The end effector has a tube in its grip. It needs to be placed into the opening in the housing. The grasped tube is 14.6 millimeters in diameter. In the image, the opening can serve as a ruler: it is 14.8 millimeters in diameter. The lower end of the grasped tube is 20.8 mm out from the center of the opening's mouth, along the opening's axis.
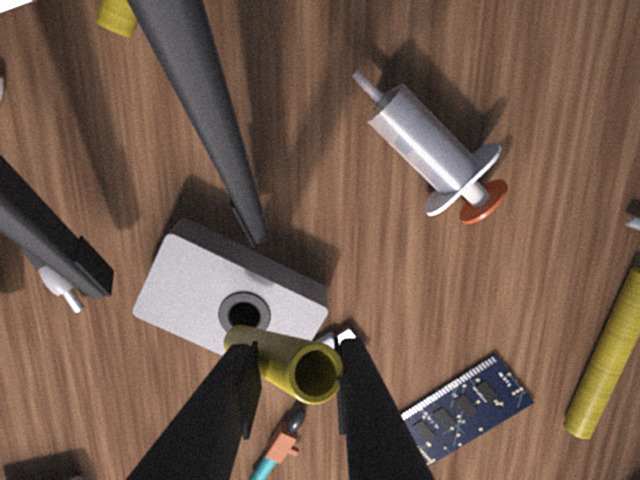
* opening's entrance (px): (244, 316)
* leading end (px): (240, 342)
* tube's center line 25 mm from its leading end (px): (252, 347)
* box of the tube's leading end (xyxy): [223, 325, 256, 359]
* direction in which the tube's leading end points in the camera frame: [-0.34, 0.13, 0.93]
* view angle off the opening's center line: 30°
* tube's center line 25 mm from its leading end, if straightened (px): (230, 377)
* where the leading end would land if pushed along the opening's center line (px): (247, 318)
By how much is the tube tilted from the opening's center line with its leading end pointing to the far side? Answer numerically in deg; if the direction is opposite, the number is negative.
32
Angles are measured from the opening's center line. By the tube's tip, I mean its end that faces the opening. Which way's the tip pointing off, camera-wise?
Away from the camera.
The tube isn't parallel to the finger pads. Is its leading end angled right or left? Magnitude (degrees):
22° left
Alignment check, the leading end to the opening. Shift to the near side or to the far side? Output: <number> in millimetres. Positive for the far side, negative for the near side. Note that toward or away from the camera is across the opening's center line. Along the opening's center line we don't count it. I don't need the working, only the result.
-0.5
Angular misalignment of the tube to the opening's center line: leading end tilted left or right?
left
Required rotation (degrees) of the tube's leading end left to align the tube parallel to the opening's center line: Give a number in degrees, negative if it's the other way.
-11
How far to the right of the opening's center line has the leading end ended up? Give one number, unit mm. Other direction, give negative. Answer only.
1.6
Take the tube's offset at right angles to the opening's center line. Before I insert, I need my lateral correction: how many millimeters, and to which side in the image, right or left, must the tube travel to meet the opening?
1.6 mm, left
